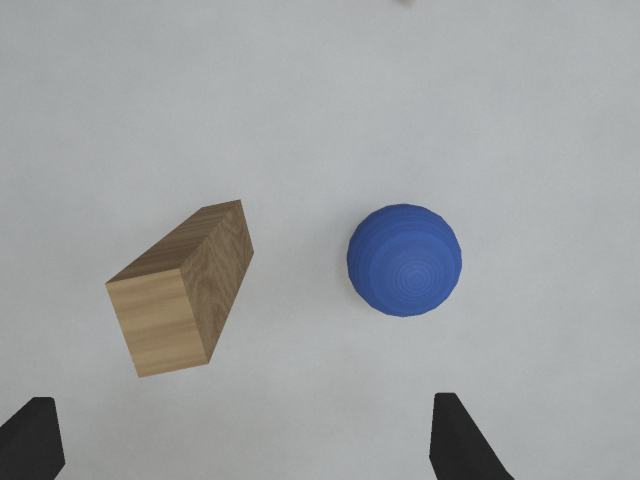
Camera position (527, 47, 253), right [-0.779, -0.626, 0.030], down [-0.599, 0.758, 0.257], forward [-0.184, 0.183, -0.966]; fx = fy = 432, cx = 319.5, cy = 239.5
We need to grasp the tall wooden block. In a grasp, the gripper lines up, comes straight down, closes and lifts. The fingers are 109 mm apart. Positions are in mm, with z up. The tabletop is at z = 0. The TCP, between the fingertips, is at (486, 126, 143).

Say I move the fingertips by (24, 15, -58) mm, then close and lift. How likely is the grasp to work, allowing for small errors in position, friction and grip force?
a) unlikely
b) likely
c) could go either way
b
